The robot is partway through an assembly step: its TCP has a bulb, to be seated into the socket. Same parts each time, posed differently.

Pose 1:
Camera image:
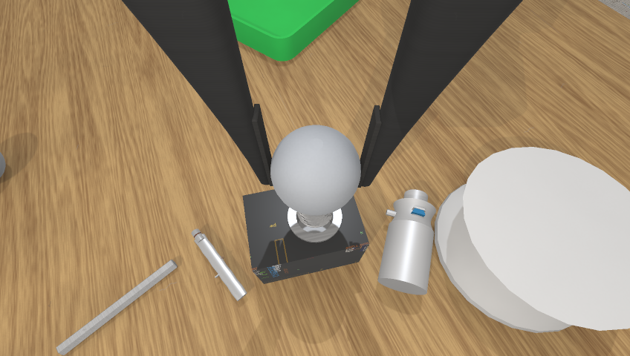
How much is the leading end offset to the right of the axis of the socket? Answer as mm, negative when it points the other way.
0.0
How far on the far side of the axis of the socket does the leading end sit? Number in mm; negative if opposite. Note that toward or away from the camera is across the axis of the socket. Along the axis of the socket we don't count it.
0.0
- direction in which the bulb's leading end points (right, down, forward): [0.01, 0.47, 0.88]

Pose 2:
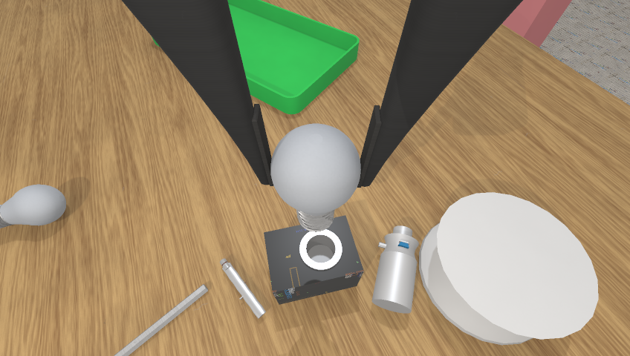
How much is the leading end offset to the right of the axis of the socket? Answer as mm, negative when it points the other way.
-3.1
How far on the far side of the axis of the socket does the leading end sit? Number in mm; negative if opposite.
-3.1
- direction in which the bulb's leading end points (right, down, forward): [0.02, 0.55, 0.84]

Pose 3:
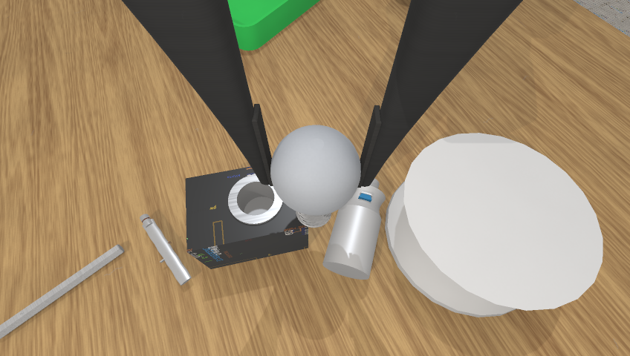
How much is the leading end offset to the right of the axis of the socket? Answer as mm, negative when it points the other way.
+25.4
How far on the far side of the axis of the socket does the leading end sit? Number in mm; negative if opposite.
-12.1
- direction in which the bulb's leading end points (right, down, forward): [-0.01, 0.48, 0.88]

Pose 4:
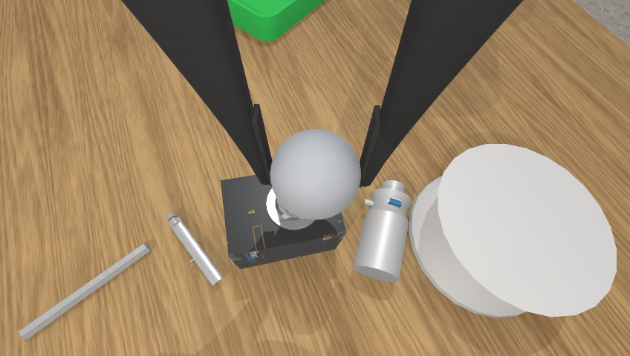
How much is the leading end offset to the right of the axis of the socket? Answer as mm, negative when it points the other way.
0.0
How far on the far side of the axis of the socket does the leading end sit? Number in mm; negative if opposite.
+0.1
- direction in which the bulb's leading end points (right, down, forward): [-0.26, 0.30, 0.92]

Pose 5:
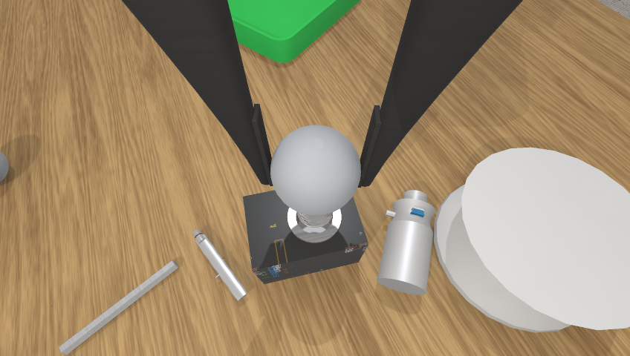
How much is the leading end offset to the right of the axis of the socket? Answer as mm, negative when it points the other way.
+0.2
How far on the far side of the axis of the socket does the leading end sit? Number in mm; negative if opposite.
-0.2
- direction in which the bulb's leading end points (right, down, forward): [0.01, 0.47, 0.88]

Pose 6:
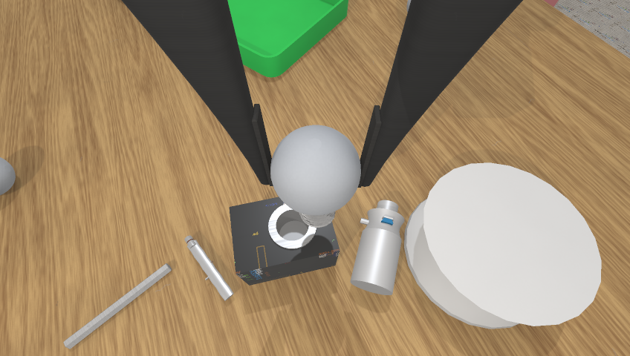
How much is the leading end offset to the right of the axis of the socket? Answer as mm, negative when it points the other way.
+12.8
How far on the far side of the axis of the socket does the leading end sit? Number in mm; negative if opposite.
-3.2
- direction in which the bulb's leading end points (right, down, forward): [0.04, 0.47, 0.88]

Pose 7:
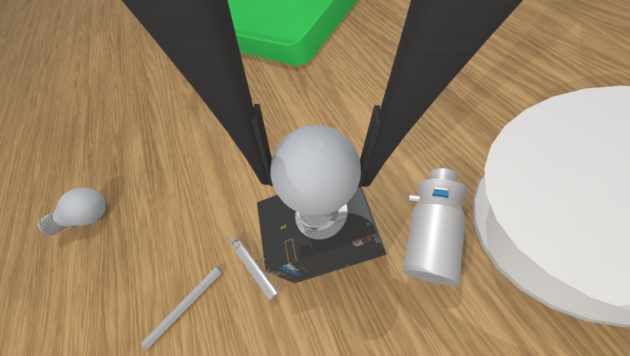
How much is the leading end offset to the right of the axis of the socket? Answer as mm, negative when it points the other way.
-1.2
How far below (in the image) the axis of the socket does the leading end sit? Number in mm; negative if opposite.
+1.2
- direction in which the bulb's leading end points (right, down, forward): [0.01, 0.47, 0.88]

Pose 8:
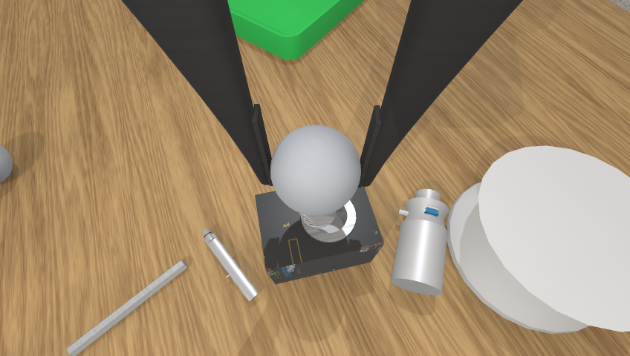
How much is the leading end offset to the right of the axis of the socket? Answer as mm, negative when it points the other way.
-5.1
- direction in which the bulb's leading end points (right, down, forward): [0.04, 0.48, 0.88]
